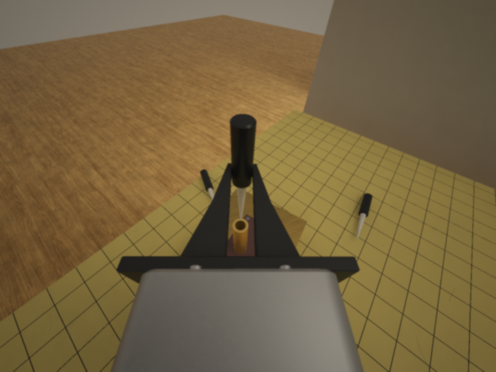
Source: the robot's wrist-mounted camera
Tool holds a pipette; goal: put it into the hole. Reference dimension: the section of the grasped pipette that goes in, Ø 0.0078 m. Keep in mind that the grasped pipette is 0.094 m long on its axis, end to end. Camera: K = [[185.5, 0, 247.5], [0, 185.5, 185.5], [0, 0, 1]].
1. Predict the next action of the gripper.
It's lined up and straight, so push it straight in.

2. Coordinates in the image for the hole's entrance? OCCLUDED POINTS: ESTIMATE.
[240, 225]

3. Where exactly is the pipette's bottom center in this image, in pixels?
[240, 219]

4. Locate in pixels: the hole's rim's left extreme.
[235, 225]

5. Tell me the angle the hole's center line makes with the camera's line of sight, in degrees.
28°

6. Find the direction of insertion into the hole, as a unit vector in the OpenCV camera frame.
[-0.03, 0.64, 0.77]

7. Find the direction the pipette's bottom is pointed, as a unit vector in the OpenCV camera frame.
[-0.04, 0.66, 0.75]

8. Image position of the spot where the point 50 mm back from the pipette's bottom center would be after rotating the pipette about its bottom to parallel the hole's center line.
[241, 181]

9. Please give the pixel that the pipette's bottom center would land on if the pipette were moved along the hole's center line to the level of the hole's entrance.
[240, 224]

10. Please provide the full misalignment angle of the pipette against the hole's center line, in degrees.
2°
